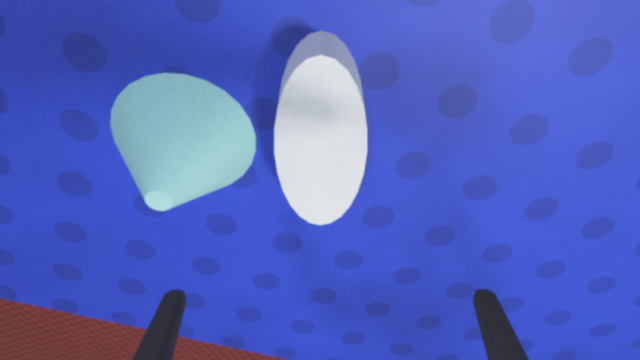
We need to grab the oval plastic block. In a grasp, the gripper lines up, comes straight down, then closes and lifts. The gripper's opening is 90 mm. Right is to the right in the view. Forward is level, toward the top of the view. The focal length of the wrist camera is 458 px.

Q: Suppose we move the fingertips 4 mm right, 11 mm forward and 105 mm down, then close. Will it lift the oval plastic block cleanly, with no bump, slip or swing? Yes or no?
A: Yes

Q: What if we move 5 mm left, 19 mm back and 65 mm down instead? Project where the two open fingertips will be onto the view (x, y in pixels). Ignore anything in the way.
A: [215, 199] and [417, 198]

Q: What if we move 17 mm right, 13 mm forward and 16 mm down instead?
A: [242, 229] and [524, 228]

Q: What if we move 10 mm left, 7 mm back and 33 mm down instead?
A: [182, 233] and [421, 232]
